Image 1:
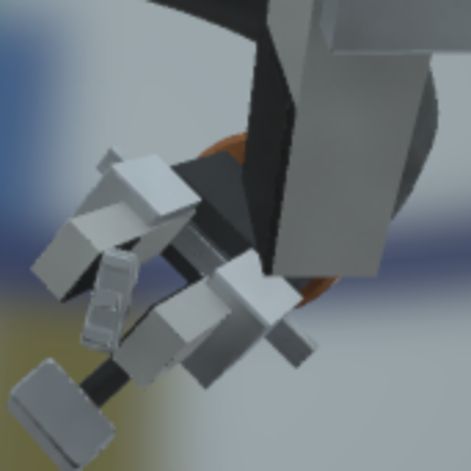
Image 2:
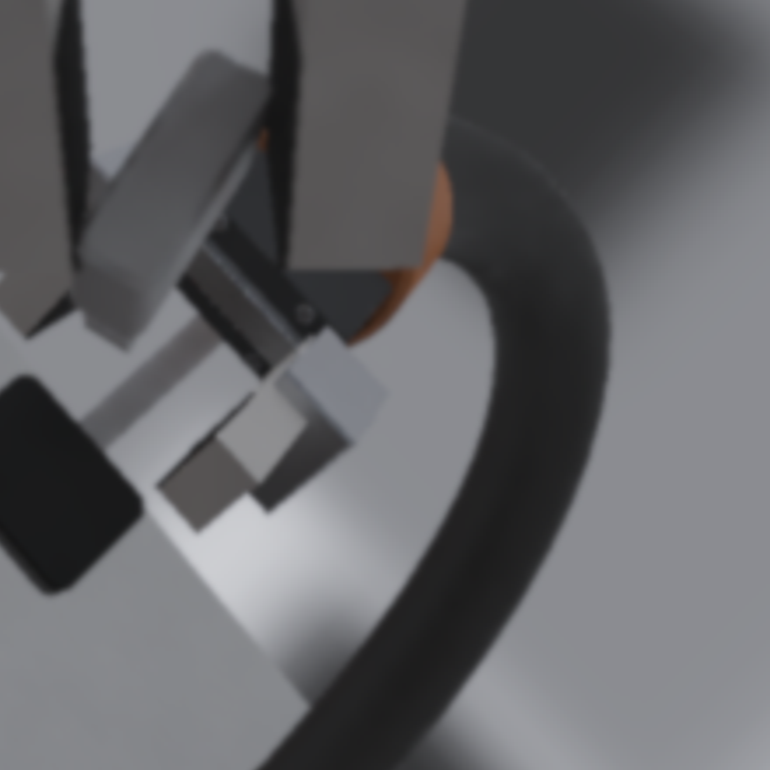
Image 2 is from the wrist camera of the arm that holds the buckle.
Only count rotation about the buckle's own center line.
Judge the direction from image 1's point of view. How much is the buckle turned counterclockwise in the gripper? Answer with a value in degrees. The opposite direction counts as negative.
32
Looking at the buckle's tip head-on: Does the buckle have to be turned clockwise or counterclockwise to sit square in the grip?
clockwise
